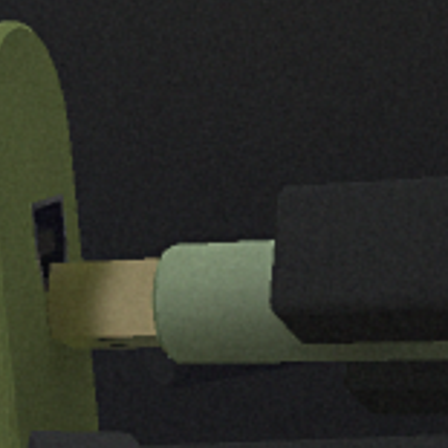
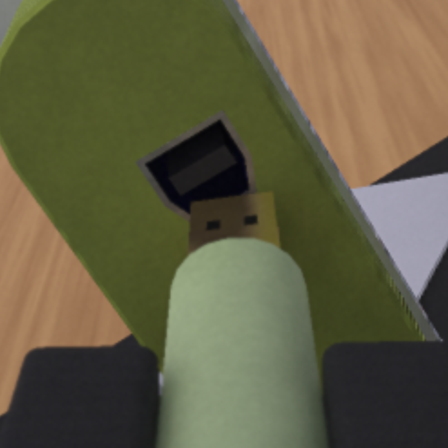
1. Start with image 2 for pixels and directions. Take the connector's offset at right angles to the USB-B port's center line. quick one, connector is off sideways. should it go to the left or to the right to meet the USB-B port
to the left
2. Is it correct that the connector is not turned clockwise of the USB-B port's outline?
No
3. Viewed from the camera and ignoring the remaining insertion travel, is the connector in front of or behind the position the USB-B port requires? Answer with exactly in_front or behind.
behind
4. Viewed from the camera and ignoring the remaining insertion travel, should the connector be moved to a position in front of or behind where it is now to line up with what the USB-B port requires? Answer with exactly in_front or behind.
in_front
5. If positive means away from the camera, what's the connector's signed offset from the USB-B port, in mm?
+6.3 mm
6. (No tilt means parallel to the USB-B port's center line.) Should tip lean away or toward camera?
away
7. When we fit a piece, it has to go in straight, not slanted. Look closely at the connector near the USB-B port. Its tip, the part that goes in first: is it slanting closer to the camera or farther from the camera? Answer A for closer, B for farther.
A
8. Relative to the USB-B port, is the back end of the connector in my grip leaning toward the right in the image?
No
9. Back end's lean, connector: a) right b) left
b
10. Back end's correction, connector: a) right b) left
a
